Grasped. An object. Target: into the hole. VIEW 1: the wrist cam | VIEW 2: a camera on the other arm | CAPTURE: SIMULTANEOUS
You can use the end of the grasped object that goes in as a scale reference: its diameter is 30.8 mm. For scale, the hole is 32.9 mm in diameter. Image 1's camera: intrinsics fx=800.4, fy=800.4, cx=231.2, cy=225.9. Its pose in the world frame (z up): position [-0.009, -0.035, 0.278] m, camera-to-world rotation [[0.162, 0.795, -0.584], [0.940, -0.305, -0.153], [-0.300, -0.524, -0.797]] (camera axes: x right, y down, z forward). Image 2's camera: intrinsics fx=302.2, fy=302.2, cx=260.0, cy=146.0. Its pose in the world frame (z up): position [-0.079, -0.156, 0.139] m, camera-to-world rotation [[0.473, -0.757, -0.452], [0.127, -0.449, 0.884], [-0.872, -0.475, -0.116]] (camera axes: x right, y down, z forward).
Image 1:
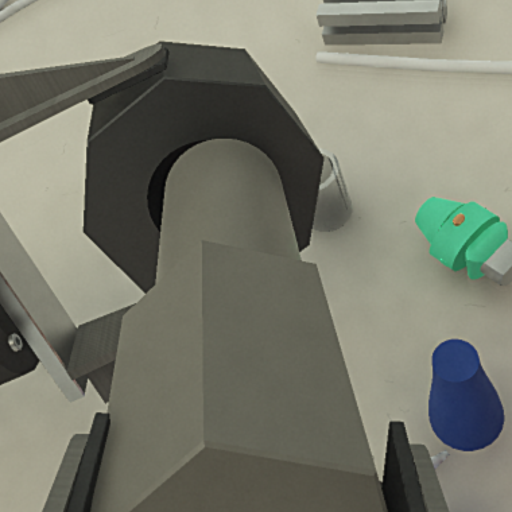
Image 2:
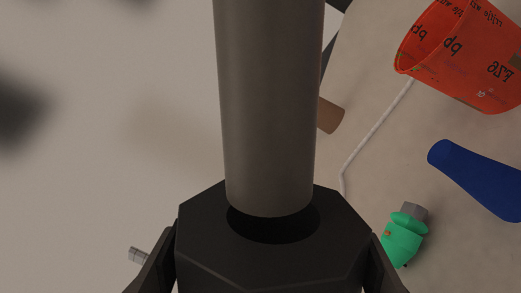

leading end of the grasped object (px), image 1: [223, 194]
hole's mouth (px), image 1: [208, 197]
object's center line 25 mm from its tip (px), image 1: [226, 235]
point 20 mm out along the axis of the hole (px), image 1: [214, 228]
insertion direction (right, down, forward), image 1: [-0.11, -0.41, 0.90]
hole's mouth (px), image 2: [273, 214]
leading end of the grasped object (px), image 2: [269, 190]
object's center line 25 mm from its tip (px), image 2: [268, 125]
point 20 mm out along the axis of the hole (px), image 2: [275, 161]
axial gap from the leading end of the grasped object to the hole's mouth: 6.6 mm
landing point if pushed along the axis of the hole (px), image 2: [268, 206]
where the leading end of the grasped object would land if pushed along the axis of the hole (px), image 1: [221, 185]
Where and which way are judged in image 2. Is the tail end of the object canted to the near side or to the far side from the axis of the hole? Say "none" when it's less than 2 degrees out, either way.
near side
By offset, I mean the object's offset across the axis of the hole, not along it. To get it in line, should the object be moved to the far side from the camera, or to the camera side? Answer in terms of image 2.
To the camera side, 4.7 mm.
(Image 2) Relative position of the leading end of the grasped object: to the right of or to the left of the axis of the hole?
left
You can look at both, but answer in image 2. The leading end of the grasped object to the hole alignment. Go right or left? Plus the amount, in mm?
right, 1.7 mm
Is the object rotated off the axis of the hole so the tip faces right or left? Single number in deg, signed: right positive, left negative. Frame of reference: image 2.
2
